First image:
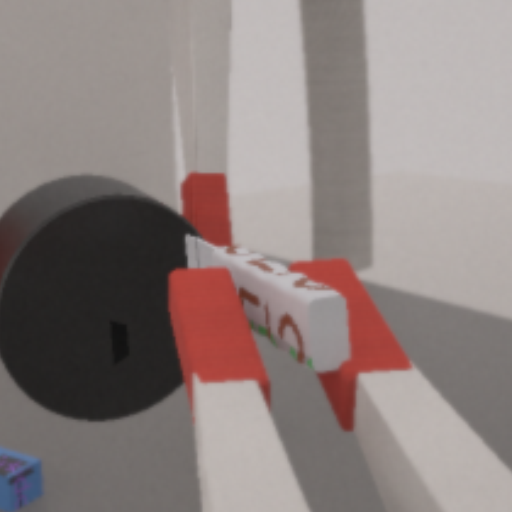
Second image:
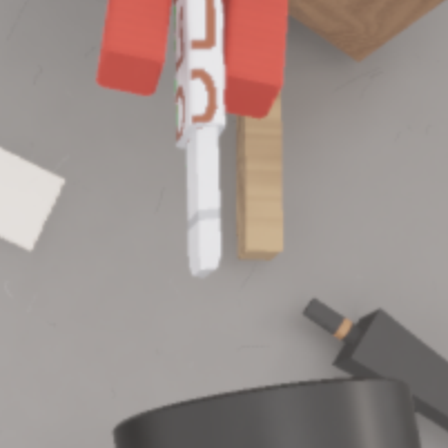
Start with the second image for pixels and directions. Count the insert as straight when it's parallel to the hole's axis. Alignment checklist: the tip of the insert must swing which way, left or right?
right
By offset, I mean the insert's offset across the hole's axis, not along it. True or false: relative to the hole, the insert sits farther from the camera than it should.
False
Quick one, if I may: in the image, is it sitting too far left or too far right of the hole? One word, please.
left
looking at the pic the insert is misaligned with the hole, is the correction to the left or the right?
to the right
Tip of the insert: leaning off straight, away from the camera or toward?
Away
